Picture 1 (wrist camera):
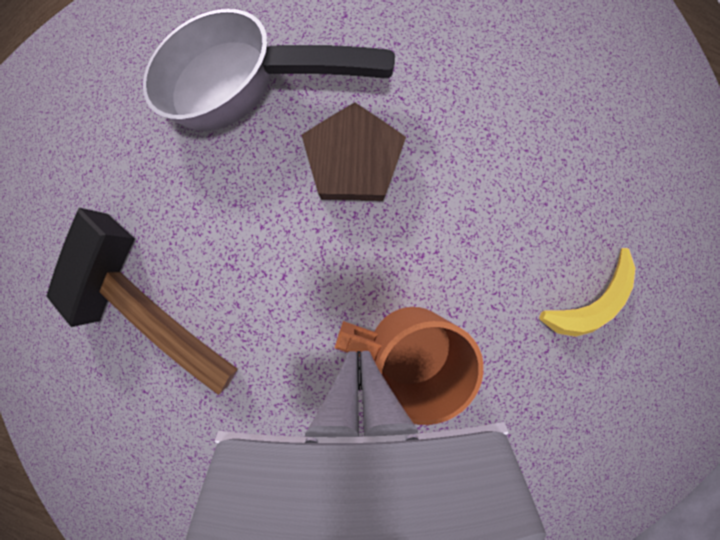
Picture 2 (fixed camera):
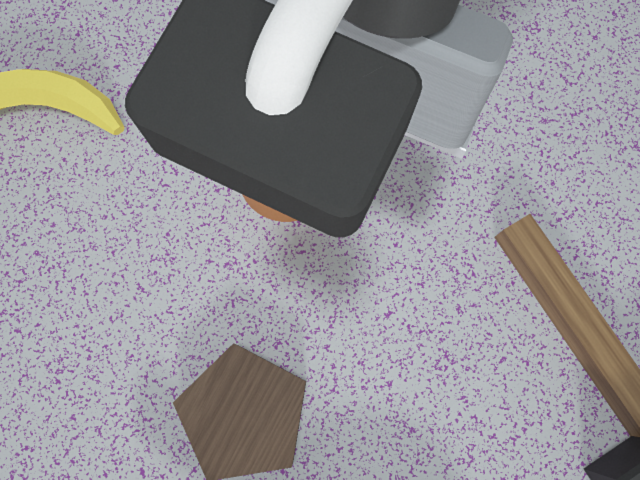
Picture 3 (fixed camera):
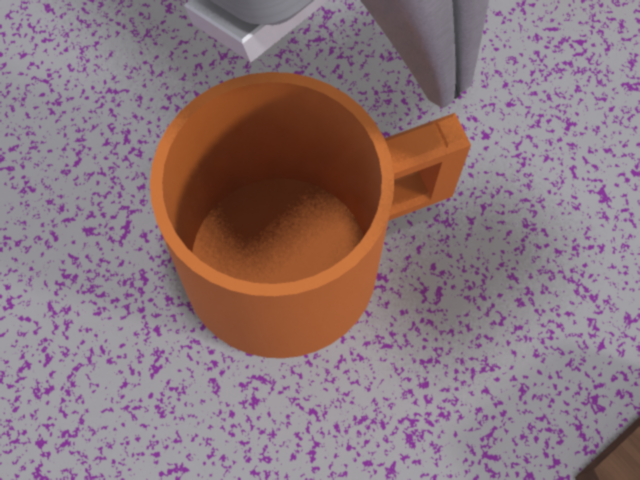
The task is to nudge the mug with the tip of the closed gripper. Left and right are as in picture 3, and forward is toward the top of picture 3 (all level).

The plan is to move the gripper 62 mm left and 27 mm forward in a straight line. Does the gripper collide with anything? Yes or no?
No
